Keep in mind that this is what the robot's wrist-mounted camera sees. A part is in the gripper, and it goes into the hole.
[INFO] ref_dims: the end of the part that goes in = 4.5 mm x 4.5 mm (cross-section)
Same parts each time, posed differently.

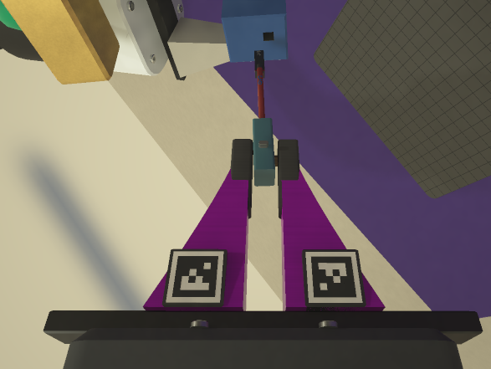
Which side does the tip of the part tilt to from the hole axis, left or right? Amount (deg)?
2.2 degrees left

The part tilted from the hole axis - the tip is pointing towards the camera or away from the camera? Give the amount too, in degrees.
0.1 degrees away

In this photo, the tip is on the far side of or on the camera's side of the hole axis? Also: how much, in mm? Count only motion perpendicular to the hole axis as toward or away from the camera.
0.3 mm to the far side
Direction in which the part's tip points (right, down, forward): [-0.05, -0.83, 0.55]

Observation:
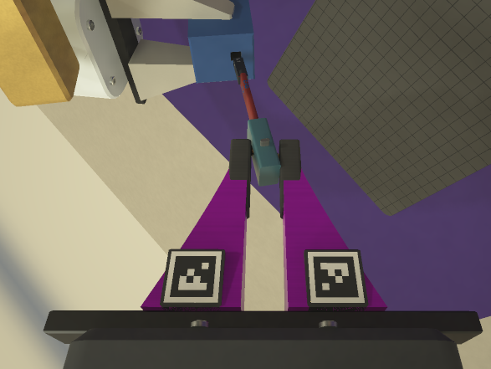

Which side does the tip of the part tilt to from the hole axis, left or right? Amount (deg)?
6.1 degrees left

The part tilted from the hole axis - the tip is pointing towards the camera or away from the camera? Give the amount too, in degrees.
0.2 degrees towards

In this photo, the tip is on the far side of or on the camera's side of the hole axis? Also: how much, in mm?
1.0 mm to the camera's side
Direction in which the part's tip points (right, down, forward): [-0.22, -0.78, 0.59]

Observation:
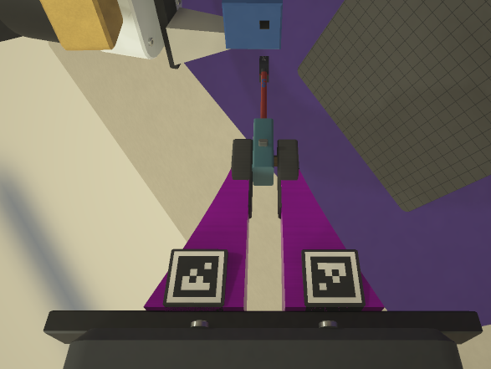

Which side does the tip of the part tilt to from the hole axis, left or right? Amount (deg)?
0.0 degrees

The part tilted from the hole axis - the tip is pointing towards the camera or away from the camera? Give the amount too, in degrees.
0.0 degrees

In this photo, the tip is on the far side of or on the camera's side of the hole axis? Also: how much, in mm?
0.0 mm
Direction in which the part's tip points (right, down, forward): [0.00, -0.80, 0.61]
